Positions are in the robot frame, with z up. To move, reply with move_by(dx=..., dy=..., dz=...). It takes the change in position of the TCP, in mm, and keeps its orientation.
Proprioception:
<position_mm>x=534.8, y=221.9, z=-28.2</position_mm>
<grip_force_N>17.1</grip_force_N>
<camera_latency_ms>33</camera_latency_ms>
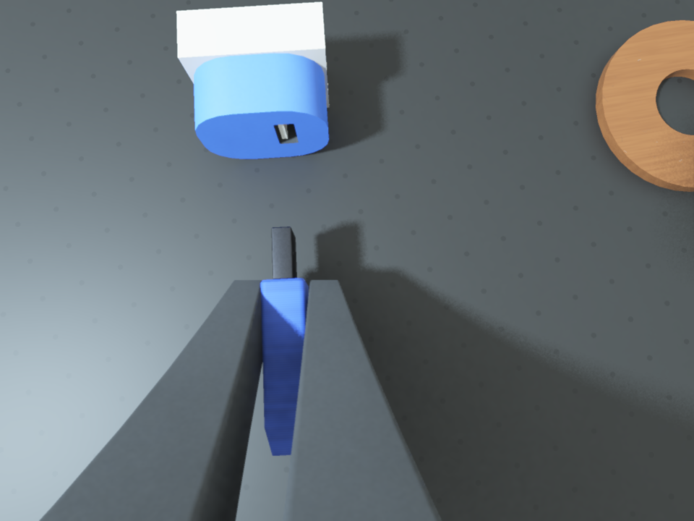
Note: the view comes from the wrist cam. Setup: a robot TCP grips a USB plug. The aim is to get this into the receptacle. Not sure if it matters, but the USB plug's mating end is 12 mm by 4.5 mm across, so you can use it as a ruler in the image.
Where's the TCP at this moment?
x=534.8, y=221.9, z=-28.2
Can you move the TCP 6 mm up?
move_by(dx=0.0, dy=0.0, dz=6.0)
